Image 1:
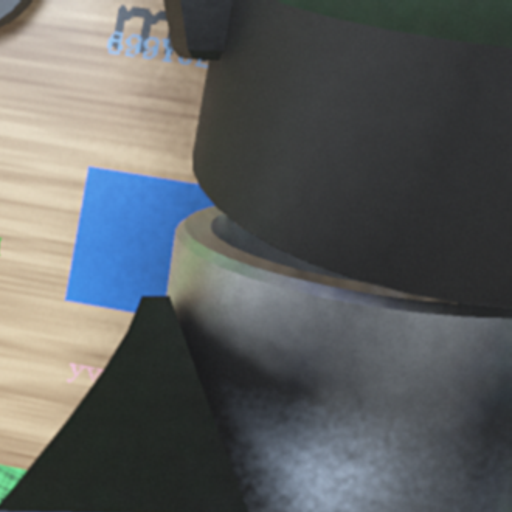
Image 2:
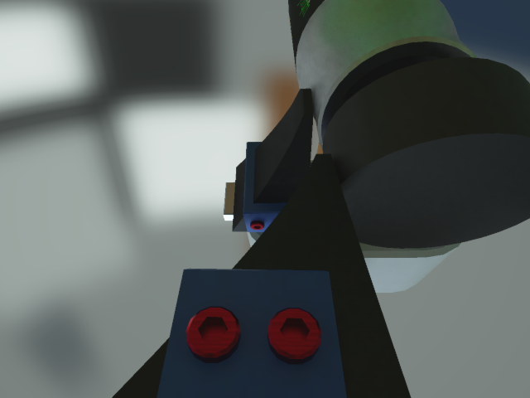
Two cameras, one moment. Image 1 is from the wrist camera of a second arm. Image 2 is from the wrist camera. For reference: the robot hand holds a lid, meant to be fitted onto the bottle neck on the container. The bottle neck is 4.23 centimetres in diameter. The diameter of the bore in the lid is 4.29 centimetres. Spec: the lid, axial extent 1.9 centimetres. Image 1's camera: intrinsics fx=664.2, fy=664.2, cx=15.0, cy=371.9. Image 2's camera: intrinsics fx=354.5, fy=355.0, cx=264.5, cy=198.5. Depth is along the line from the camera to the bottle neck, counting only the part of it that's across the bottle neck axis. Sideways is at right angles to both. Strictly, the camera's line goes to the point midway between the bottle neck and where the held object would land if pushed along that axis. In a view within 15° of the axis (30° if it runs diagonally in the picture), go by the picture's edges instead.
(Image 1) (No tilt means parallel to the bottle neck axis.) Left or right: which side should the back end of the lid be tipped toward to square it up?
Left
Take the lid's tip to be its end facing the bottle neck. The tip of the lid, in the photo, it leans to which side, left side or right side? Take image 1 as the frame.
left
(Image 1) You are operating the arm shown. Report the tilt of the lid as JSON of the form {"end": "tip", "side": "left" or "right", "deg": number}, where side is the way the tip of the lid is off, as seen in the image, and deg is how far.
{"end": "tip", "side": "left", "deg": 5.6}
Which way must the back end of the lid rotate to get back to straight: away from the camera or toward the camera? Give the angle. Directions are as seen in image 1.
Away from the camera, 14.2°
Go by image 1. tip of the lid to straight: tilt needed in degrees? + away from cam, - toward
-14.2°
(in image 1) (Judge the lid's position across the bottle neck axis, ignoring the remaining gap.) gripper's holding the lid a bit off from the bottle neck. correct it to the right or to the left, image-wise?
to the left
